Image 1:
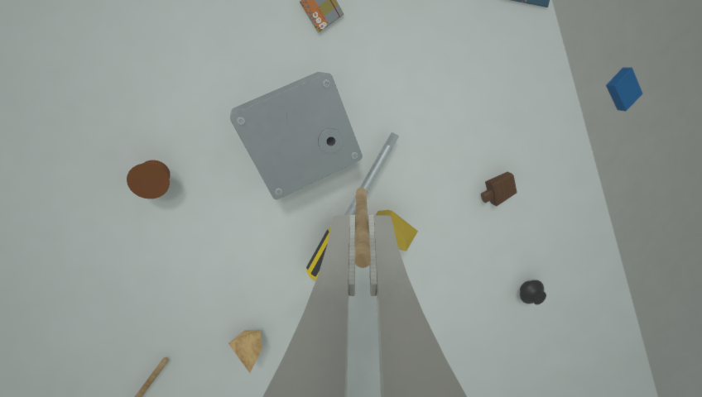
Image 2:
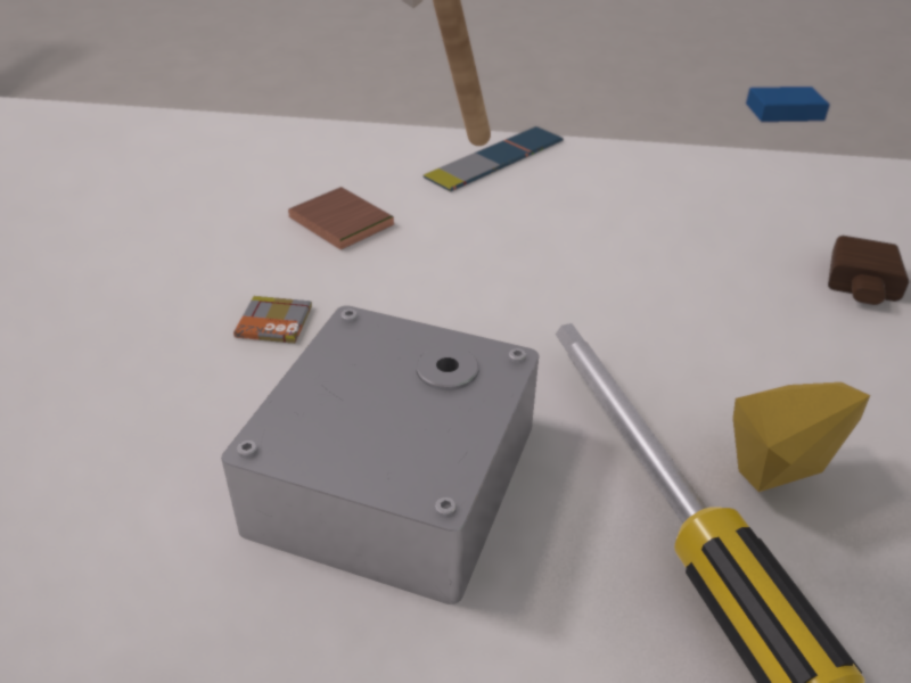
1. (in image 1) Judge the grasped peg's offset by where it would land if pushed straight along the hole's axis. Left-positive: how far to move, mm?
-1.6 mm
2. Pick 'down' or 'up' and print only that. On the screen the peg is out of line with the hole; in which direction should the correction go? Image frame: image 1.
up
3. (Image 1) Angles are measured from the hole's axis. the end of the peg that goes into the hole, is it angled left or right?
right
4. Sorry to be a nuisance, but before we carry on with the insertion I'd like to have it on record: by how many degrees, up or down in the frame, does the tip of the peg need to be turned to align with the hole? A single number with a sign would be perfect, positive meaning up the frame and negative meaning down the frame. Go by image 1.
+2.1°
